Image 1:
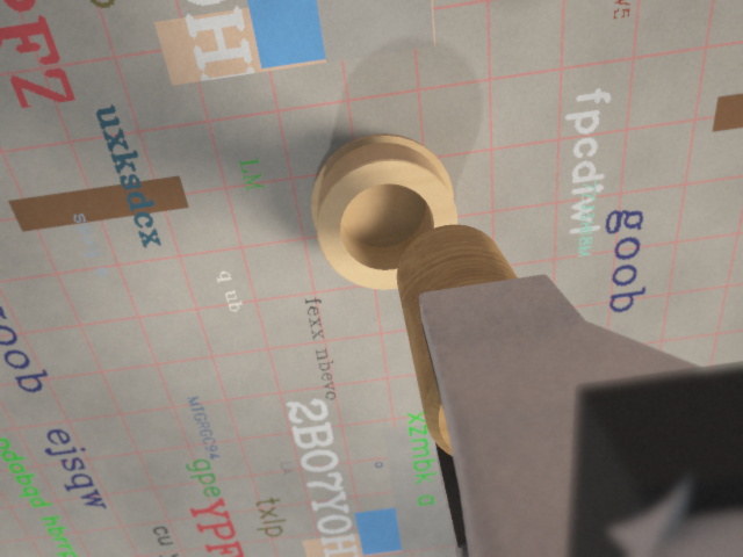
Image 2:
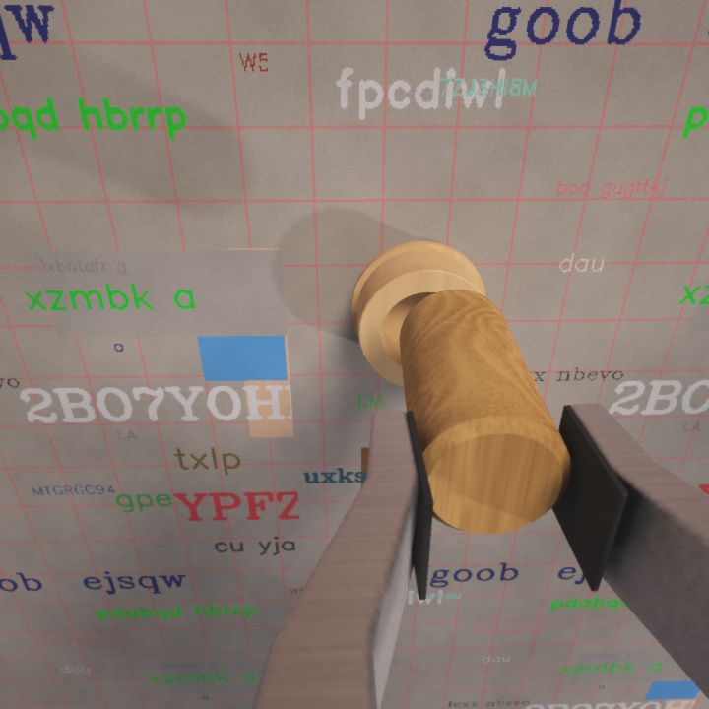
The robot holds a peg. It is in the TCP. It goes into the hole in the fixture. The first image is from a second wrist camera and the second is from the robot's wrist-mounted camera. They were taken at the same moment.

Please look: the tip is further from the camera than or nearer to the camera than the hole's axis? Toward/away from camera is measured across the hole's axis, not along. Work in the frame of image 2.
Nearer
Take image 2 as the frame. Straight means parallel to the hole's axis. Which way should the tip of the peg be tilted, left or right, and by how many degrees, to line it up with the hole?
Left, 2 degrees
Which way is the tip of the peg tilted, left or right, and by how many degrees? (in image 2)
Right, 2 degrees
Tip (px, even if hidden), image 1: (448, 271)
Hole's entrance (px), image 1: (387, 228)
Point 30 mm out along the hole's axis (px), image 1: (398, 279)
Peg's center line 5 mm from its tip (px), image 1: (452, 280)
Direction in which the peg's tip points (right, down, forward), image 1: [-0.03, -0.45, 0.89]
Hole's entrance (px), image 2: (425, 333)
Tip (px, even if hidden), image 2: (451, 334)
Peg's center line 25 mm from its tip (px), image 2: (467, 390)
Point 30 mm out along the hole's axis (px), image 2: (441, 388)
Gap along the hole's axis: 25 mm
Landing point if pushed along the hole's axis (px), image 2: (436, 293)
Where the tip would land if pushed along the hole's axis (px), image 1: (432, 230)
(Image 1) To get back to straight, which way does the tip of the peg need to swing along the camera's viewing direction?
Toward the camera
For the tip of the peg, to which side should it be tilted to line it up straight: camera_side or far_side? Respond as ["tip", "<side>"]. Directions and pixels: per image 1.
["tip", "camera_side"]
